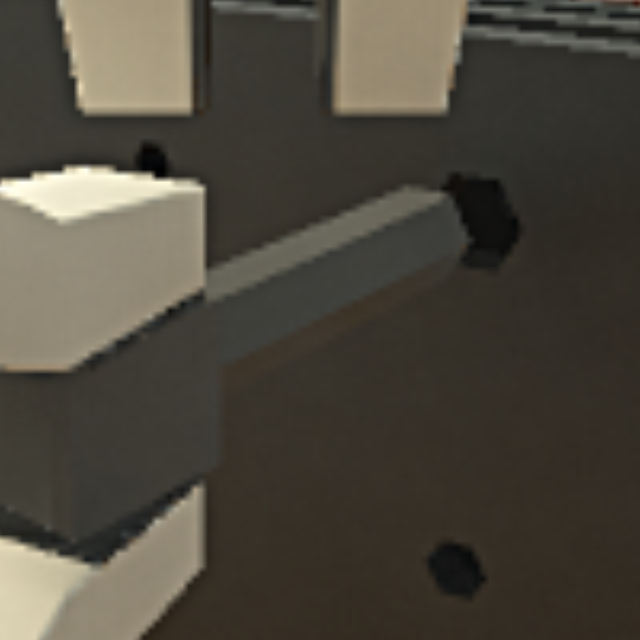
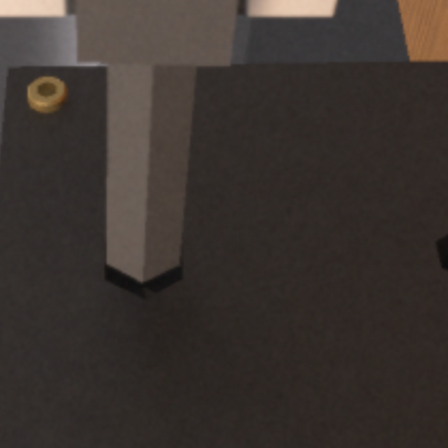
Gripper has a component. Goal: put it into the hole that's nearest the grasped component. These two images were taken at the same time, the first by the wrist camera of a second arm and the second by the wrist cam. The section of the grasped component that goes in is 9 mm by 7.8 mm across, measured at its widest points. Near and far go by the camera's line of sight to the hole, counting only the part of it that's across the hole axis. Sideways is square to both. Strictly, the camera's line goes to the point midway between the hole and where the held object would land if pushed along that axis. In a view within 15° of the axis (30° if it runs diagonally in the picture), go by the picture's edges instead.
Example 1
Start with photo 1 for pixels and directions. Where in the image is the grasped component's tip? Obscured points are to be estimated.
(427, 232)
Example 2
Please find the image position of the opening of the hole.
(474, 223)
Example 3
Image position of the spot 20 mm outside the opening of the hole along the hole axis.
(358, 277)
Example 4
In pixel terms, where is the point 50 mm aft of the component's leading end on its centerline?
(21, 419)
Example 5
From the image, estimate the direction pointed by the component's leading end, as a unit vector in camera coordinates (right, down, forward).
[0.62, -0.18, 0.77]
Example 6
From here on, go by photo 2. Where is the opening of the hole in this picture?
(143, 259)
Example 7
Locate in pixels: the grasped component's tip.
(143, 246)
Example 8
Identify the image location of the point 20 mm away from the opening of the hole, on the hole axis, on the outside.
(143, 148)
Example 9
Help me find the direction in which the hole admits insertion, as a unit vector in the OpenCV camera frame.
[0.00, 0.72, 0.69]
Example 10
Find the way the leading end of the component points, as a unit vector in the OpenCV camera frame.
[-0.03, 0.70, 0.71]
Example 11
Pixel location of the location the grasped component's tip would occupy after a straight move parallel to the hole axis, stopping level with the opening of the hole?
(143, 273)
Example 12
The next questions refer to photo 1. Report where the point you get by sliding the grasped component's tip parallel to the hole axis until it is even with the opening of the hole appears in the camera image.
(456, 219)
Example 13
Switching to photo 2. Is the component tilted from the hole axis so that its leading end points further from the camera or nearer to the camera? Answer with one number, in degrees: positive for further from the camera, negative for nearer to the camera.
2
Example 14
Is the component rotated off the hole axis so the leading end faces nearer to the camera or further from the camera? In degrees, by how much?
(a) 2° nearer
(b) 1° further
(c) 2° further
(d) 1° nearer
c
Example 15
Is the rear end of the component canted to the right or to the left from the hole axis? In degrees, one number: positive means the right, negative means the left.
2
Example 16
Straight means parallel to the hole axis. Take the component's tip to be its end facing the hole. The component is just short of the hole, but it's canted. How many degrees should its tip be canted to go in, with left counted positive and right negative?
-2°
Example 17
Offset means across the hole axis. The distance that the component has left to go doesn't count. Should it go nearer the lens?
No
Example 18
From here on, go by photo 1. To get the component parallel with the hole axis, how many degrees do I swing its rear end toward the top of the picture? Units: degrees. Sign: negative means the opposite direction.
0
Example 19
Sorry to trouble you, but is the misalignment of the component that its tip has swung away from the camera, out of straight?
No
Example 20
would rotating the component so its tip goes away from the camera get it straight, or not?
yes
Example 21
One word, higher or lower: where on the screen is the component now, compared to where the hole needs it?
higher
